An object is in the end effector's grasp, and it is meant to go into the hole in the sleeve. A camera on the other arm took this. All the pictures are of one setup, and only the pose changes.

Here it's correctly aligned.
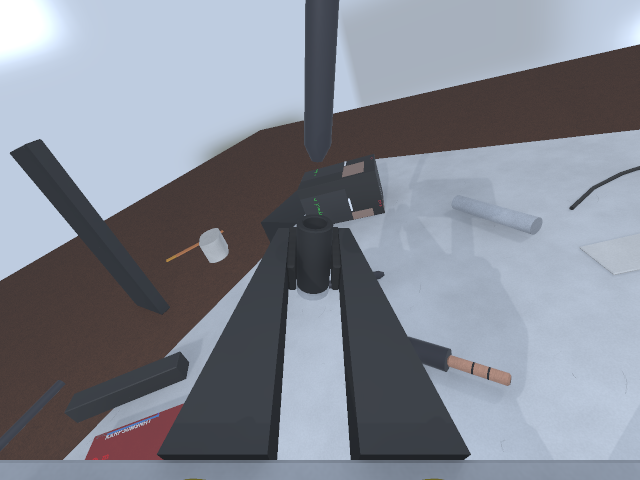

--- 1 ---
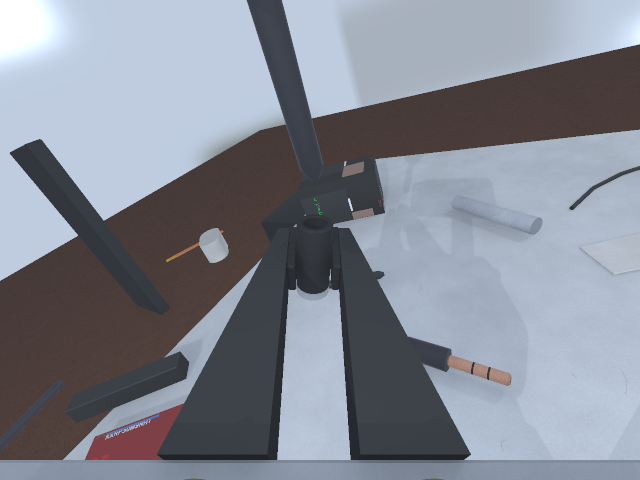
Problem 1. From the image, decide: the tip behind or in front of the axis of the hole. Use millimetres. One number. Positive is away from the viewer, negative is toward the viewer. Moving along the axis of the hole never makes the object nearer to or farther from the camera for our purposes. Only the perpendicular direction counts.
8.5

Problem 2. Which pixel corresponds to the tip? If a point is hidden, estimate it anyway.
(315, 178)

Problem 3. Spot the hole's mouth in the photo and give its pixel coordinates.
(315, 222)

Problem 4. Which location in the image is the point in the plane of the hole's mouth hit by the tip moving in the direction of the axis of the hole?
(314, 208)

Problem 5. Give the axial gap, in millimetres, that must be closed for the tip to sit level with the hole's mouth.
10.3 mm

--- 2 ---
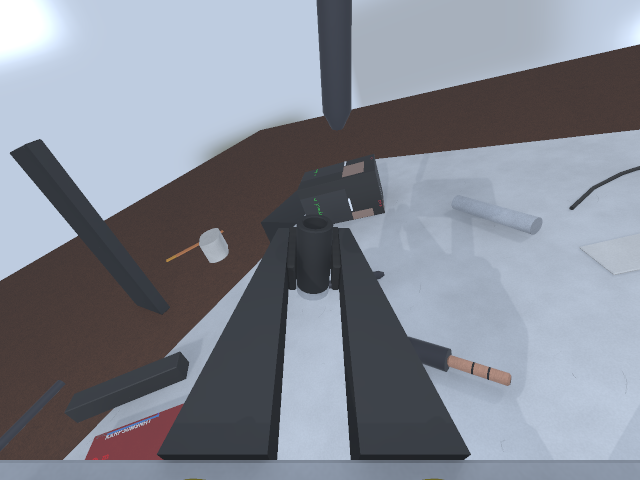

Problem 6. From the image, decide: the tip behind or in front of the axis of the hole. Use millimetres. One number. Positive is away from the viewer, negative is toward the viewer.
1.1

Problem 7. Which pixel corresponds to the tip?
(337, 127)

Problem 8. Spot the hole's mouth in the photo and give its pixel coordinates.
(315, 222)

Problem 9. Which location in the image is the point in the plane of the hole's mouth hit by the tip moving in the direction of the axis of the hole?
(331, 221)

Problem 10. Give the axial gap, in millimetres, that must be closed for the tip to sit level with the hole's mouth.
26.8 mm

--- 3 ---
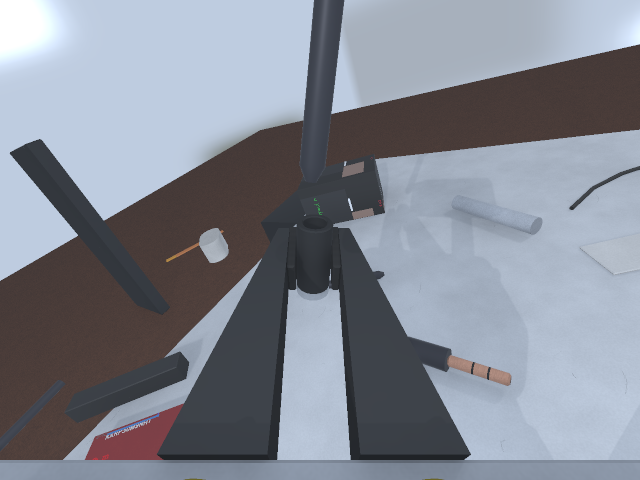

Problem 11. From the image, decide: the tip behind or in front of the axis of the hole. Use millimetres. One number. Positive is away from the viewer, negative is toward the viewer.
-0.2

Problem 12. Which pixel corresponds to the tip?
(310, 181)

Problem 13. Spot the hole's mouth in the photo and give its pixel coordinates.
(315, 222)

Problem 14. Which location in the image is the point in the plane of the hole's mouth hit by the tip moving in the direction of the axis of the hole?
(309, 222)

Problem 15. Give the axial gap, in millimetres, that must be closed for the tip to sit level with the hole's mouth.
12.8 mm

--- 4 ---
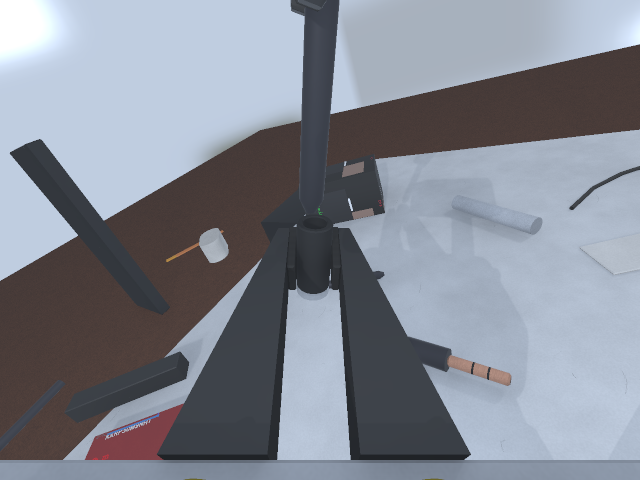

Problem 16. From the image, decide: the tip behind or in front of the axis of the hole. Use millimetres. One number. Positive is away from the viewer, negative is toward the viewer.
-0.2

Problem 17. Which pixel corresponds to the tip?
(310, 211)

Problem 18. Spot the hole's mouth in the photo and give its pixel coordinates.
(315, 222)

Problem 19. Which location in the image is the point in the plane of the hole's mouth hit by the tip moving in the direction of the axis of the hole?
(310, 222)

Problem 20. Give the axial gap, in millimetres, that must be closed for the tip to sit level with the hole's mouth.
3.8 mm

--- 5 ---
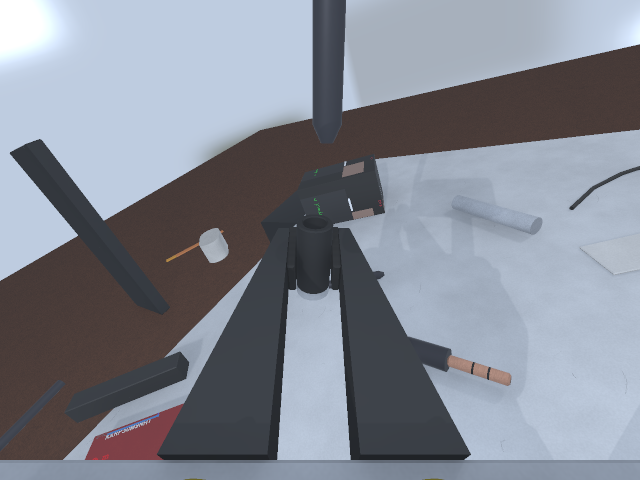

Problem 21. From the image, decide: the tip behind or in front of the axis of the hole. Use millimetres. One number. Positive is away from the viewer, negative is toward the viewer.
-3.4

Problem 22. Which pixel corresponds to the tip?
(326, 142)

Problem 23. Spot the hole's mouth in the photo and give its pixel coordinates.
(315, 222)

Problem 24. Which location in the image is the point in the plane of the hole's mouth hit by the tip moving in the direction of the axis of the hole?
(322, 228)

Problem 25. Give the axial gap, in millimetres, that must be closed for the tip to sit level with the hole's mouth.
24.3 mm

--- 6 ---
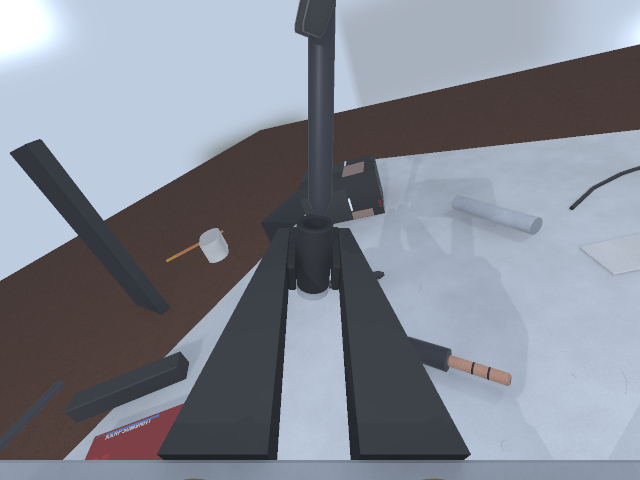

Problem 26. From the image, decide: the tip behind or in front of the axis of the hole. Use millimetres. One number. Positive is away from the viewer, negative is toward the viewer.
0.2

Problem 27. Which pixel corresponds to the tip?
(319, 215)

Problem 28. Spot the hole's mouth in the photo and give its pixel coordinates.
(315, 222)

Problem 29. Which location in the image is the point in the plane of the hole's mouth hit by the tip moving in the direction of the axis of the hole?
(319, 222)

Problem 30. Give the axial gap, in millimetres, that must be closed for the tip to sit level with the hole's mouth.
2.4 mm

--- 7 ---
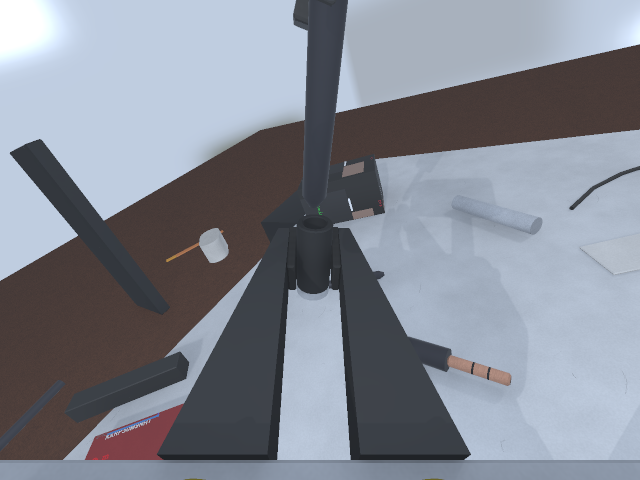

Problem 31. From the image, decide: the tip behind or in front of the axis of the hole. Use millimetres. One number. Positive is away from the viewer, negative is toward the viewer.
3.5

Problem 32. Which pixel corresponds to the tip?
(313, 204)

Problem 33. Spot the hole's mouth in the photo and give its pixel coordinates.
(315, 222)

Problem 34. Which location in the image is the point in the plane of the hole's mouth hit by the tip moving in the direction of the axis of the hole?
(313, 216)

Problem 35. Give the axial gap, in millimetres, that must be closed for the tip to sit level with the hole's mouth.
4.0 mm
